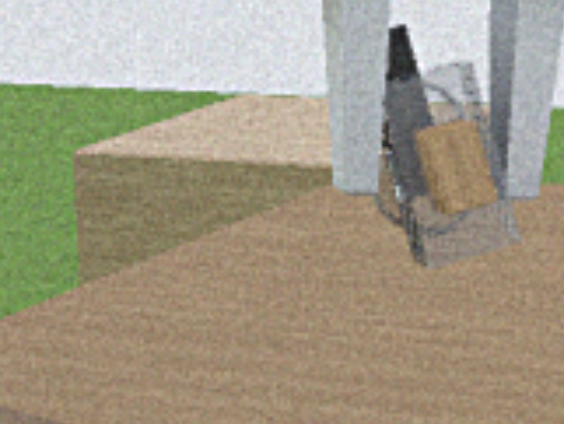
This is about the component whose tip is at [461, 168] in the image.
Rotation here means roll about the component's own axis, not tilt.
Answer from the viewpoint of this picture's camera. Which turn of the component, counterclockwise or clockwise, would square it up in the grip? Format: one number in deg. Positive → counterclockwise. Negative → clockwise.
-18

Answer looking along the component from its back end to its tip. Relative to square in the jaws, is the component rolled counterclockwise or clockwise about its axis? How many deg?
Clockwise, 18°

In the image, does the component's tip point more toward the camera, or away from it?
Toward

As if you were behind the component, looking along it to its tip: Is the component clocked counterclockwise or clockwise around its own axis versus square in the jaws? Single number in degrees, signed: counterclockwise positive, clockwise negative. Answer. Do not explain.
-18

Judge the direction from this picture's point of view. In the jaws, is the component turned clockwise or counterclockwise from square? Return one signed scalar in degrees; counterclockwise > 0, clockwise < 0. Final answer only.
18
